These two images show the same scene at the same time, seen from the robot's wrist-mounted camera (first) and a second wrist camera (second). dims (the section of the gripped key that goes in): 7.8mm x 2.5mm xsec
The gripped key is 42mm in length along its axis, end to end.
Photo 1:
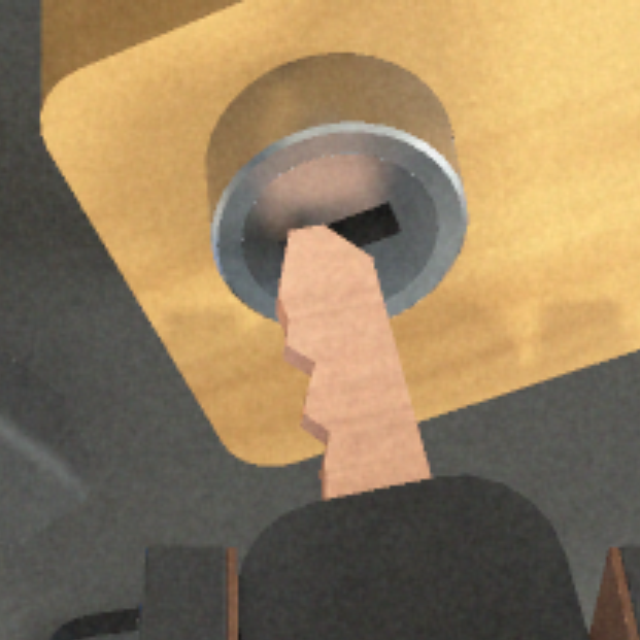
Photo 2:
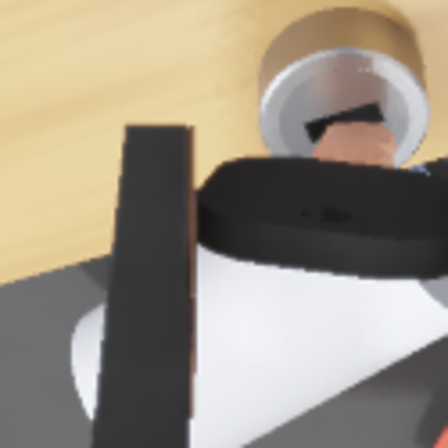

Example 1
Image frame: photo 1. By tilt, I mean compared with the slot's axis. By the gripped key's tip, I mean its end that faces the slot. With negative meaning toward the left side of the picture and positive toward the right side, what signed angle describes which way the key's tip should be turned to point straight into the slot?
+7°

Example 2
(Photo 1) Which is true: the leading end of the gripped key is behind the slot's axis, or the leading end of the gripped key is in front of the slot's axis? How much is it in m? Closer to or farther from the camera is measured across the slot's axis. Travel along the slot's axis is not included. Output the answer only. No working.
0.0012 m in front

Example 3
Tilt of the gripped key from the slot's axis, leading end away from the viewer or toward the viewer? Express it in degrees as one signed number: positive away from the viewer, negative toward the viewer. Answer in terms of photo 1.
-25

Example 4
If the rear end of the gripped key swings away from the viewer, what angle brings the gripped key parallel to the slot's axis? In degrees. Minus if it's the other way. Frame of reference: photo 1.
-25

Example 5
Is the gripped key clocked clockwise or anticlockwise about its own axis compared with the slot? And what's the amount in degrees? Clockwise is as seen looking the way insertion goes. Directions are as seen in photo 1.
23° clockwise

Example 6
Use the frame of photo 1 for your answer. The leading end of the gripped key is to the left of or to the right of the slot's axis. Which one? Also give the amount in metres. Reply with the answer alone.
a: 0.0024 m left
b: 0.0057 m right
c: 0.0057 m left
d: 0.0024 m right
a

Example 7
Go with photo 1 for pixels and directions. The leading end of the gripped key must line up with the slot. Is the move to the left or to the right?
Right
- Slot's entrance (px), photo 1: (339,237)
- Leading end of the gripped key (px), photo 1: (304,236)
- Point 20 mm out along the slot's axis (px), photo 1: (368,442)
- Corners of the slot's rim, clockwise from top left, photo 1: (277,242), (389,201), (401,231), (292,271)
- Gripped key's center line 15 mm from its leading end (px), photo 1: (357,436)
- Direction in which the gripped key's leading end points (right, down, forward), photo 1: [-0.23, -0.96, 0.18]
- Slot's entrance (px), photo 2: (344,122)
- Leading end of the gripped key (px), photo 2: (368,134)
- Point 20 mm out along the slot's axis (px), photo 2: (353,248)
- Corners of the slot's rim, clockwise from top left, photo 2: (302,123), (377,100), (385,121), (311,143)
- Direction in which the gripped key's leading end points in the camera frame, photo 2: [0.23, -0.31, 0.92]
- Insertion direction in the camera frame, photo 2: [0.05, -0.68, 0.73]
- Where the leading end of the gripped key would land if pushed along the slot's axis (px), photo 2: (367,129)
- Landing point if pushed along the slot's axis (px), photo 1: (303,228)
